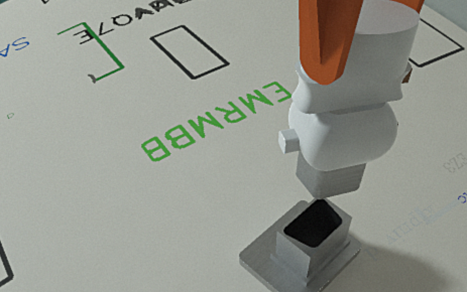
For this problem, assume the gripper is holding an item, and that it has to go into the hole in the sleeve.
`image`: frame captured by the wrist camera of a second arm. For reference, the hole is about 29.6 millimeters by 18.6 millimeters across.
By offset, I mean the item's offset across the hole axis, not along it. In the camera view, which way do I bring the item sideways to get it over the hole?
To the left
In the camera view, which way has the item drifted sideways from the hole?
To the right
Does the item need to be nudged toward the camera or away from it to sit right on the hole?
Toward it
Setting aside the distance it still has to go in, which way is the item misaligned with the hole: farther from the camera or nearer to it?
Farther
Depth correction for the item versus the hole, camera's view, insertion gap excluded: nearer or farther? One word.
nearer
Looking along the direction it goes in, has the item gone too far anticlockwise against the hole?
No
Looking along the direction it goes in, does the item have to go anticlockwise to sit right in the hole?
Yes
